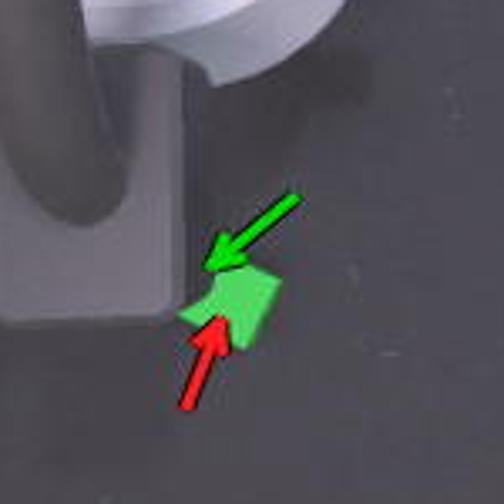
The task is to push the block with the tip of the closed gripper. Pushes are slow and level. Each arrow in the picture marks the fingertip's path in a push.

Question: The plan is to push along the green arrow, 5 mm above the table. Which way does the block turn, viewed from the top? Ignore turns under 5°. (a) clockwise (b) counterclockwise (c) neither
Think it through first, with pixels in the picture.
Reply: The push goes from [293, 198] to [212, 264].
In the picture, it goes mostly left.
The center of mass is at [231, 297].
The push's line passes above the center of mass.
Pushing left, above the center of mass, turns it counterclockwise.
Answer: b
